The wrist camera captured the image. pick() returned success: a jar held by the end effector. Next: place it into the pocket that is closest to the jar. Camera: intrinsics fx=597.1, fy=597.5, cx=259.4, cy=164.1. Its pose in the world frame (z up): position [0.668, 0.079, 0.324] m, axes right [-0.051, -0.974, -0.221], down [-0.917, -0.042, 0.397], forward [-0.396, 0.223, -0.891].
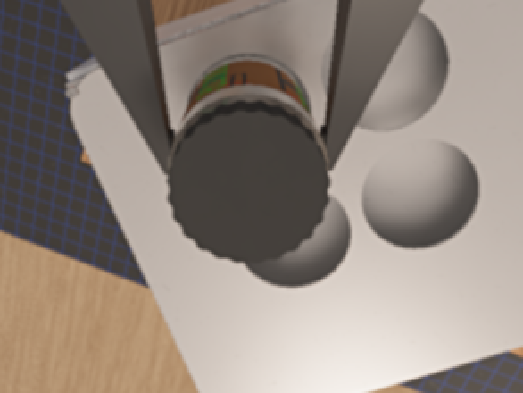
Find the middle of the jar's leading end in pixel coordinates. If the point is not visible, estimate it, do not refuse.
(247, 114)
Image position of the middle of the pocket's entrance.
(249, 116)
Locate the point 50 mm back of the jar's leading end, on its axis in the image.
(248, 154)
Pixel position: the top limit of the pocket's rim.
(248, 53)
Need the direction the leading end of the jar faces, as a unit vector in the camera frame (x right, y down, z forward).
[-0.03, -0.33, 0.94]
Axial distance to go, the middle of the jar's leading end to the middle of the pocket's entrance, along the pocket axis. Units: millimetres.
Unclear when looking along the axis: probably 0 to 10 mm. A look from the side would settle it.
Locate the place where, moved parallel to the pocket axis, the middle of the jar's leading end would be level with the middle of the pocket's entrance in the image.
(247, 113)
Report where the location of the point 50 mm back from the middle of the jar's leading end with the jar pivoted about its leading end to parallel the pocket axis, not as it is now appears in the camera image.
(247, 154)
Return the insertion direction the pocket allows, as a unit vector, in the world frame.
[-0.07, 0.24, -0.97]
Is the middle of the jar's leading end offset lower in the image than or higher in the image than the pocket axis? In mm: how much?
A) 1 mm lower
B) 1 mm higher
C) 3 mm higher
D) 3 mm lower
B
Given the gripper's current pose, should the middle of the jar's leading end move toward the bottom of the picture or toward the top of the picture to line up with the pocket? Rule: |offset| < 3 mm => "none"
none
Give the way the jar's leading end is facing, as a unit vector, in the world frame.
[-0.07, 0.25, -0.97]
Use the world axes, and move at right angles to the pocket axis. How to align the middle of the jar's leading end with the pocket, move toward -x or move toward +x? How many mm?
-x, 1 mm
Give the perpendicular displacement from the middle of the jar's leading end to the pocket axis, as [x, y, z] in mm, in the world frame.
[-1.4, -0.6, -0.1]
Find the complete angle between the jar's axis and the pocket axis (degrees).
0°
